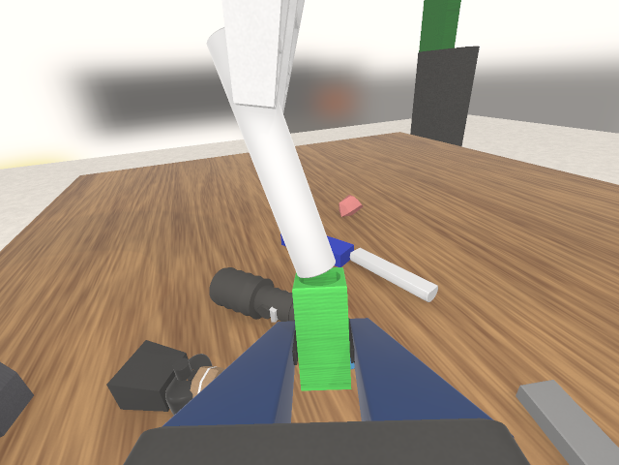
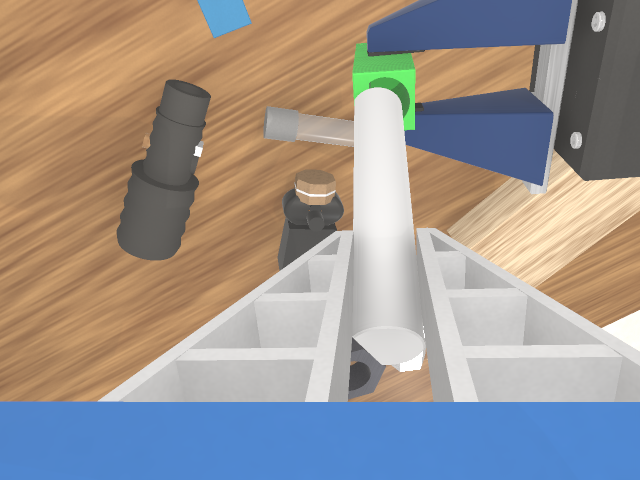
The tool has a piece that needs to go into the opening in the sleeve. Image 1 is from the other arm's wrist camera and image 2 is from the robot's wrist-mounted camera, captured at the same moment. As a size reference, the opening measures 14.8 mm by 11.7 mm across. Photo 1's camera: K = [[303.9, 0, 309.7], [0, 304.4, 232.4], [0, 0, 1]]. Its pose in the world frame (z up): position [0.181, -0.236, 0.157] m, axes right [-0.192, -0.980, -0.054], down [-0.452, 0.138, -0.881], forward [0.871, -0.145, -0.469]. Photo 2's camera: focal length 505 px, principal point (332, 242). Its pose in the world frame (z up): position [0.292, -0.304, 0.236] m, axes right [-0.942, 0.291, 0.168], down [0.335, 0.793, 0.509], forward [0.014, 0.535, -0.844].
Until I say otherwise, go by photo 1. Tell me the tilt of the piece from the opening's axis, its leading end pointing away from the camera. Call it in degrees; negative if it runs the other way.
0
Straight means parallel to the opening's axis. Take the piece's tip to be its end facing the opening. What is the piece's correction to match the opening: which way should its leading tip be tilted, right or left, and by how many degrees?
Left, 16 degrees
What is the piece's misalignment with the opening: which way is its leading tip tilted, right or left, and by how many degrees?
Right, 16 degrees
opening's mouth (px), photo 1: (319, 277)
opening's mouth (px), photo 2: (384, 102)
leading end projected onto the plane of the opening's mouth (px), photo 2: (376, 106)
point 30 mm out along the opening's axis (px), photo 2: (386, 142)
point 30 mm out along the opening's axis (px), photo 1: (314, 191)
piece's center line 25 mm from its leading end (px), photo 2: (378, 165)
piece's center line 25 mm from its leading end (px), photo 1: (292, 202)
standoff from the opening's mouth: 2.4 mm
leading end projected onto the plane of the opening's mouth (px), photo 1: (317, 274)
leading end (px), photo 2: (376, 108)
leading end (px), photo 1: (316, 268)
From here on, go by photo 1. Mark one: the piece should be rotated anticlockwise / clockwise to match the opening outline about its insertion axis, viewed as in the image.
clockwise
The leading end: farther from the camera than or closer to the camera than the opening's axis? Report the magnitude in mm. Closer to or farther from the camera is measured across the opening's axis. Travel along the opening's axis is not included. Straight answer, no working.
2.3 mm farther
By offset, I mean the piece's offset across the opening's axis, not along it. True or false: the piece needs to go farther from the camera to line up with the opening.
False
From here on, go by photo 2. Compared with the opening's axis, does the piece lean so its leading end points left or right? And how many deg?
1 degree left
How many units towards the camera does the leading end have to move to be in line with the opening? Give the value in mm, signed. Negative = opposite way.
+0.9
